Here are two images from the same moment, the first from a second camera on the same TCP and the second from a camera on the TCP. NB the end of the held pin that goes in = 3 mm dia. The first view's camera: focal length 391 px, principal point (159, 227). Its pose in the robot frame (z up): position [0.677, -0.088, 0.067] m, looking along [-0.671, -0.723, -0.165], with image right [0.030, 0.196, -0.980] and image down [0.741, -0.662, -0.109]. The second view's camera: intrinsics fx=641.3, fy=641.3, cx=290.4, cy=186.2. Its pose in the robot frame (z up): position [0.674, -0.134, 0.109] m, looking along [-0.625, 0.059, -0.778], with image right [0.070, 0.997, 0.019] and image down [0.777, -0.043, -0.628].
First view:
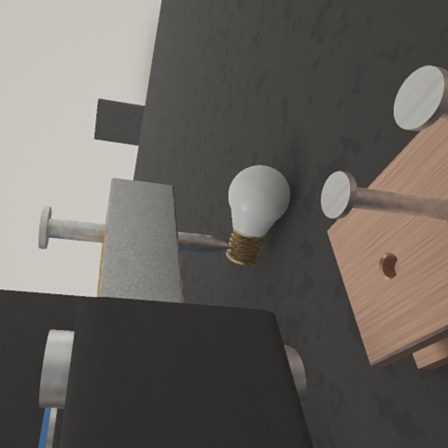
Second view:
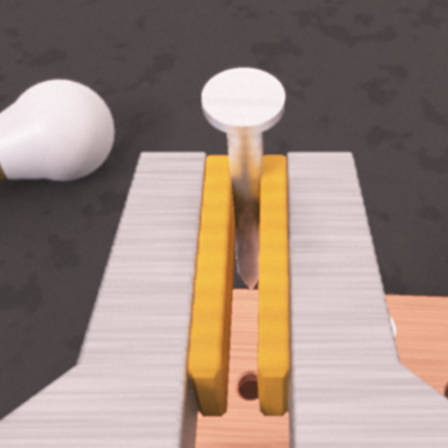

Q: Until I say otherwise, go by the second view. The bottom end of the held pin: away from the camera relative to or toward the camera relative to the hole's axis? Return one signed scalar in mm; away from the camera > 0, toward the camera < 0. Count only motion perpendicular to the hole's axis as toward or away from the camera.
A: -0.2

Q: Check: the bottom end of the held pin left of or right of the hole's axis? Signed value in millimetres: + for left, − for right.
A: -0.9

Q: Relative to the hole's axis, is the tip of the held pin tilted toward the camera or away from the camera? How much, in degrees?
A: away, 1 deg

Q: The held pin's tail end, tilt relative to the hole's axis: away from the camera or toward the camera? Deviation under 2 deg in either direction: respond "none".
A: none

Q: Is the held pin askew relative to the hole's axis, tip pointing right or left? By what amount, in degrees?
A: 0 deg
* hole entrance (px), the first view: (388, 266)
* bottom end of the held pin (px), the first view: (233, 246)
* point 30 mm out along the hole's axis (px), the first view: (230, 249)
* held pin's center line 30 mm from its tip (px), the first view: (47, 227)
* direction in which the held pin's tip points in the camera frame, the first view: [0.98, 0.11, 0.18]
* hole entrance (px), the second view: (250, 385)
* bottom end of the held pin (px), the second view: (251, 288)
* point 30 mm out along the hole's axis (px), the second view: (243, 286)
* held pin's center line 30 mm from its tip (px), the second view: (243, 103)
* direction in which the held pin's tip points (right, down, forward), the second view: [-0.03, 0.62, 0.79]
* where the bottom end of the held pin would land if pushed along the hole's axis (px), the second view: (256, 386)
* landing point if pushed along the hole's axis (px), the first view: (392, 263)

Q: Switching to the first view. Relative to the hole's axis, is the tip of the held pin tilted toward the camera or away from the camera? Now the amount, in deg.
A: away, 1 deg
